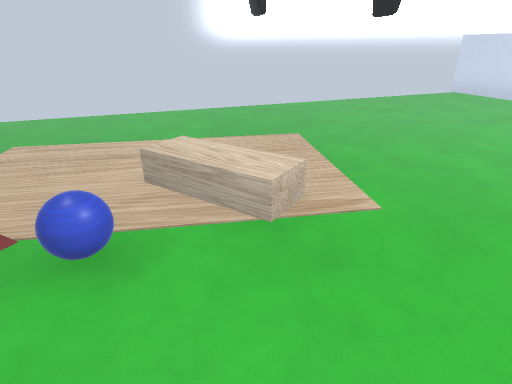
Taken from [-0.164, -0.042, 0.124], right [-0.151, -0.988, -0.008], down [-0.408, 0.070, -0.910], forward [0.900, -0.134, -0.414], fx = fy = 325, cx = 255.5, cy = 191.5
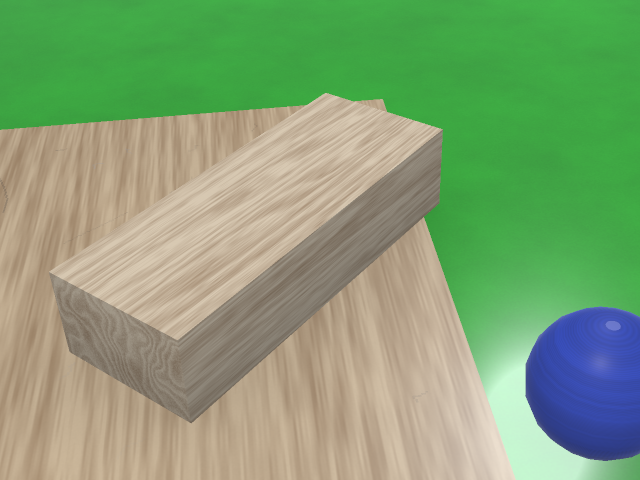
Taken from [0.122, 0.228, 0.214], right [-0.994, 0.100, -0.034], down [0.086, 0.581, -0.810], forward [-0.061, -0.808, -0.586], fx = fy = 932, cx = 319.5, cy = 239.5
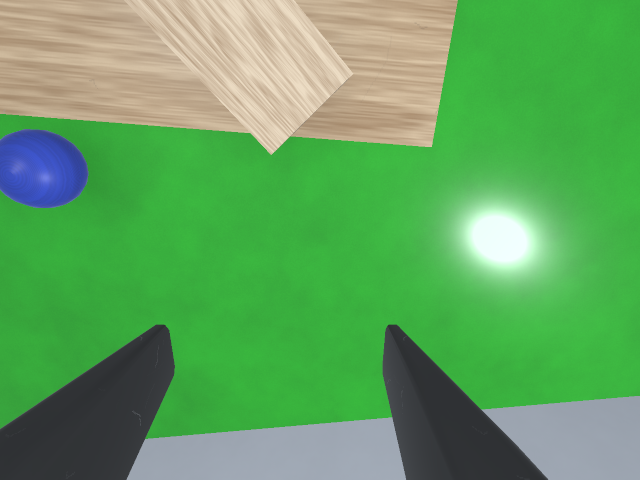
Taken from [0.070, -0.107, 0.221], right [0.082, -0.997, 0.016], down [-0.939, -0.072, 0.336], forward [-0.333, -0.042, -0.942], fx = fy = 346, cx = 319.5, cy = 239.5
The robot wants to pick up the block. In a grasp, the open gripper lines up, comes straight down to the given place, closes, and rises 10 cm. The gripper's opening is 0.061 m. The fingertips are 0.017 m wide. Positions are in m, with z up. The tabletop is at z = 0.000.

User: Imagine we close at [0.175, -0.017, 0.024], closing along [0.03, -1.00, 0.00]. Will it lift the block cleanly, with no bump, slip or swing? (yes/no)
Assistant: no
